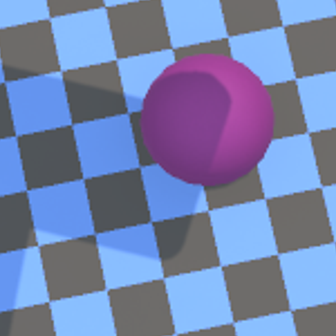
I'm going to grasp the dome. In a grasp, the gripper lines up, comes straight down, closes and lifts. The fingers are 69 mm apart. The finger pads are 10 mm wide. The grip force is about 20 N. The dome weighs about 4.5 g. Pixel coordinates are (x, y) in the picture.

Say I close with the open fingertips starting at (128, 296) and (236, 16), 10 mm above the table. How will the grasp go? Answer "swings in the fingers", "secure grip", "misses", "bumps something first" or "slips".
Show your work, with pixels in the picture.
Way in: clear.
The fingers overlap it by 5 mm from their tips.
They meet a corner or a slope.
That's too steep for friction to hold.
Answer: slips
